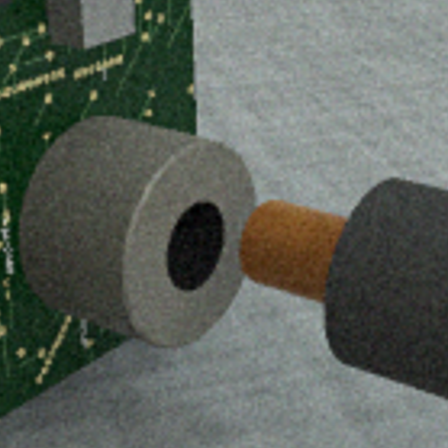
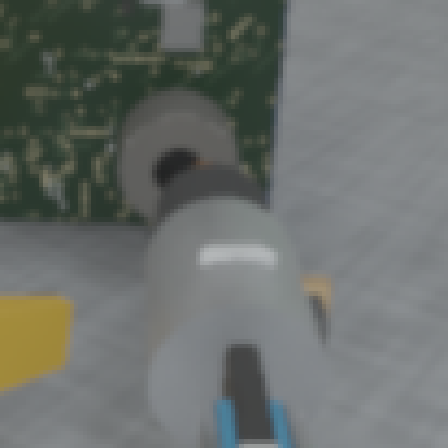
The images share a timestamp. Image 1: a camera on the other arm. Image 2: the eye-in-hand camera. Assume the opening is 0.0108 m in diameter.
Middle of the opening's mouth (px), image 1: (196,246)
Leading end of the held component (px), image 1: (263,240)
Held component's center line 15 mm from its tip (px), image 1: (375,272)
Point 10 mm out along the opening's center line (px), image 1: (266,267)
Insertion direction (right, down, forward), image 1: [-0.81, -0.23, 0.54]
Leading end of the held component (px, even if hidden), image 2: (206,184)
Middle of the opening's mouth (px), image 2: (179,172)
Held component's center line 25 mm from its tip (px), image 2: (215,240)
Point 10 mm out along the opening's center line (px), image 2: (181,192)
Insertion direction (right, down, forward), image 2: [-0.07, -0.44, 0.90]
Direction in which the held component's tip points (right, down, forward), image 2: [-0.07, -0.44, 0.90]
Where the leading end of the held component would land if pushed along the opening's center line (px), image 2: (205,172)
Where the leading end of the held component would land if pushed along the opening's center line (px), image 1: (223,228)
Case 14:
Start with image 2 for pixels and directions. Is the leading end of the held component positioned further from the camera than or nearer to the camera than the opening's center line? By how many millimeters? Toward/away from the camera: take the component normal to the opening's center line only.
0.7 mm further
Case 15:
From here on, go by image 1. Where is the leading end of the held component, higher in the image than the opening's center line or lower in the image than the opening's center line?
Higher
